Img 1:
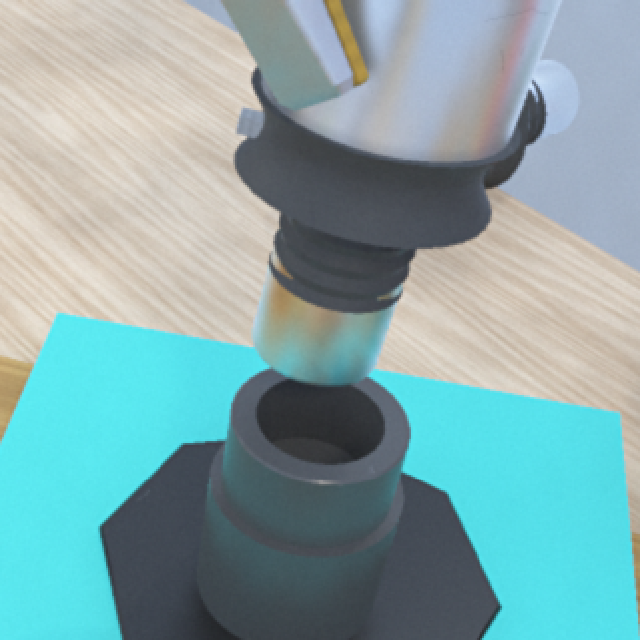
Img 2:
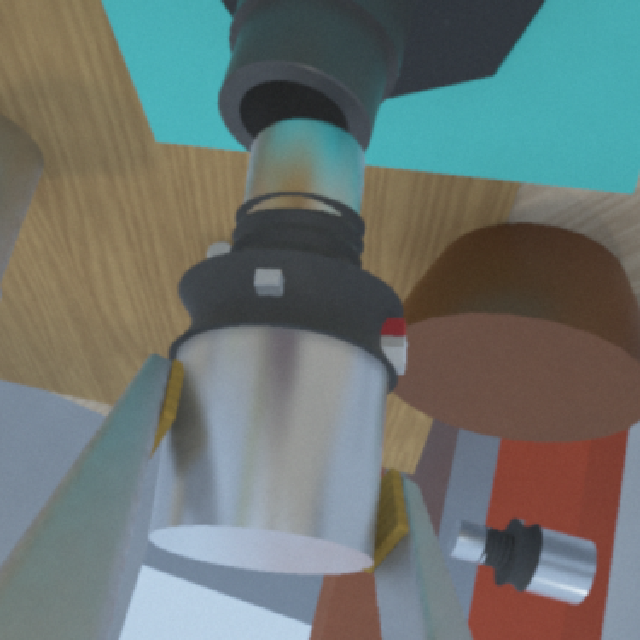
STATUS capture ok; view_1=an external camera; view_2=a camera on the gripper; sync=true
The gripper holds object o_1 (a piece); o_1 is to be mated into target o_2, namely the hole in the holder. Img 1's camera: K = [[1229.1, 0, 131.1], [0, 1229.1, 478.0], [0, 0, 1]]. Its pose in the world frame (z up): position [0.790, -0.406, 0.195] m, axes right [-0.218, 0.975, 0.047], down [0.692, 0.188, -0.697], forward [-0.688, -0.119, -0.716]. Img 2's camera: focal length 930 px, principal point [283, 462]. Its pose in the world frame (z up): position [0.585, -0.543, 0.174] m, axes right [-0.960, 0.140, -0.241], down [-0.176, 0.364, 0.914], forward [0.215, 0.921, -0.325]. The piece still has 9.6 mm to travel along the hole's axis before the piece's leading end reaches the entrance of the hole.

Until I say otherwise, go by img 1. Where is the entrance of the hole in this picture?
[320, 418]
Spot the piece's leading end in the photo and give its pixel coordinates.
[312, 350]
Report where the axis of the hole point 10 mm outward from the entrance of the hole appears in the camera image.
[330, 373]
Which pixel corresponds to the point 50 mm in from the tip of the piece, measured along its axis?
[399, 58]
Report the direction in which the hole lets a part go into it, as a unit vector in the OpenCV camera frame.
[-0.05, 0.70, 0.72]
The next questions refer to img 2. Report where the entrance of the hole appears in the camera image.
[293, 122]
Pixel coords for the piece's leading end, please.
[308, 153]
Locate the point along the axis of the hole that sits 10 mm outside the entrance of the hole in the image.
[281, 164]
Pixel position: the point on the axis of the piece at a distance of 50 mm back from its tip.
[278, 408]
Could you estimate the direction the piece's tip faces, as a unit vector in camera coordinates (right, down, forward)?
[0.11, -0.96, 0.28]
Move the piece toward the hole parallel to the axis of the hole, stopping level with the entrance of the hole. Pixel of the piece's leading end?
[320, 112]
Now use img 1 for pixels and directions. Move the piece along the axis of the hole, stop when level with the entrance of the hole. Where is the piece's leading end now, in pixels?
[304, 393]
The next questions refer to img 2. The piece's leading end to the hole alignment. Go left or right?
left
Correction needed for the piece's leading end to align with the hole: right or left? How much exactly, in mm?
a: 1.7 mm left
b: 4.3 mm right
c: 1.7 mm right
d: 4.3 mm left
d
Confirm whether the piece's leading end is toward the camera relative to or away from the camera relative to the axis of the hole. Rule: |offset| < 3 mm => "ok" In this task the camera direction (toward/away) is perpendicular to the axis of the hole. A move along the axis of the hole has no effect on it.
toward
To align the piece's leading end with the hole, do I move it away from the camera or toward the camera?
away
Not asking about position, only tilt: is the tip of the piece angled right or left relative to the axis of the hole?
left
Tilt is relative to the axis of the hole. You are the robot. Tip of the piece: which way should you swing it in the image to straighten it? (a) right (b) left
a
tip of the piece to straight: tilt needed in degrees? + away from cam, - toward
+2°
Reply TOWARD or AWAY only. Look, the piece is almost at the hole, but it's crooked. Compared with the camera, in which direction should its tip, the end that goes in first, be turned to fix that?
AWAY
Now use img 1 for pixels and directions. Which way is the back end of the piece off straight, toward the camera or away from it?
Away from the camera, by 7°.
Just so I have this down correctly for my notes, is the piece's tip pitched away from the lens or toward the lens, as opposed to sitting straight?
Toward
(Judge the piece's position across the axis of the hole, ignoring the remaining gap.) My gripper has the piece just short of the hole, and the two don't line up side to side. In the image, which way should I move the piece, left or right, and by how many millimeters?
Right, 3.5 mm
